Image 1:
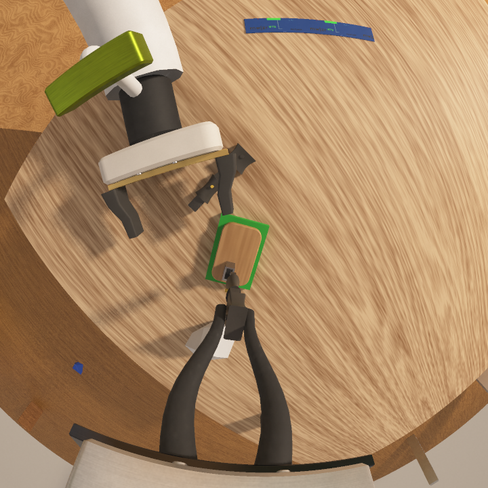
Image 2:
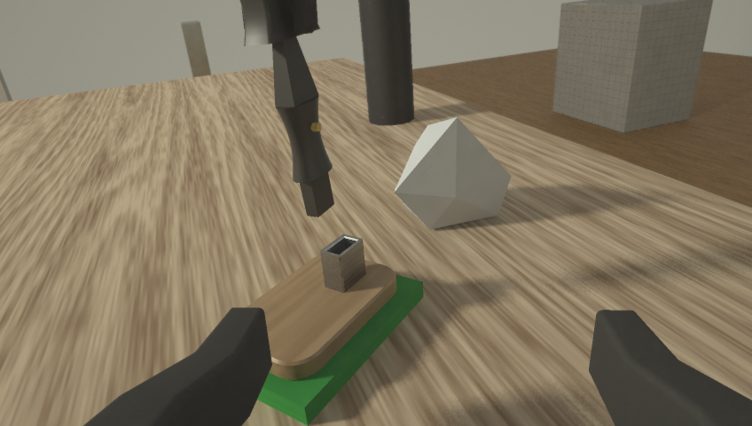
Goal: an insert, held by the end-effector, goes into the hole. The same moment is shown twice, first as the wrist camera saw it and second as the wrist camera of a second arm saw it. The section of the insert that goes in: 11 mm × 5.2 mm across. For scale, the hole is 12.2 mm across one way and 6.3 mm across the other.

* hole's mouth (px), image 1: (228, 274)
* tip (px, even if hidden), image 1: (232, 277)
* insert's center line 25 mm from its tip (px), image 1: (232, 287)
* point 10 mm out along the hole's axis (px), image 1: (227, 278)
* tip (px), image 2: (321, 210)
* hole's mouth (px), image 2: (341, 245)
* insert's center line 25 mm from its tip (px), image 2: (307, 147)
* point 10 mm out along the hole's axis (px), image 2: (338, 222)
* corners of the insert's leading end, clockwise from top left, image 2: (307, 215), (323, 203), (333, 204), (318, 217)
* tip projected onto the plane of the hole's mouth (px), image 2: (326, 249)
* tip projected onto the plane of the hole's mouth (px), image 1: (232, 270)
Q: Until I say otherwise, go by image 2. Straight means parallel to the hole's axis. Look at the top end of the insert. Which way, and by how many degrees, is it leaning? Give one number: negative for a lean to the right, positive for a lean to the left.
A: +4.0°
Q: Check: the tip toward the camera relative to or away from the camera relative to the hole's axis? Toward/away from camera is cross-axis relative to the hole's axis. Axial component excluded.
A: toward
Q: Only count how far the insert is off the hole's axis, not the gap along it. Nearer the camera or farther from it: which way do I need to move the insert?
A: Farther from it.
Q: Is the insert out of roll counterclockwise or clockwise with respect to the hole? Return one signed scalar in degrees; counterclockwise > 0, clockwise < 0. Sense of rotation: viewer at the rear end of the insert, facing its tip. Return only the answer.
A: 4.1
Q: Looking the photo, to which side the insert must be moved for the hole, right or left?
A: Right
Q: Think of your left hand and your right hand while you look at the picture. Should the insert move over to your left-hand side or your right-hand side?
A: It should move over to the right-hand side.
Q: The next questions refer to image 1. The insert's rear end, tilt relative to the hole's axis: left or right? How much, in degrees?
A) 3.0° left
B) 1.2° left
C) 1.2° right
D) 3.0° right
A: D
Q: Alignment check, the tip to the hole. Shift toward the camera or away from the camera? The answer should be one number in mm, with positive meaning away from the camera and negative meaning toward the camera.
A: 5.1
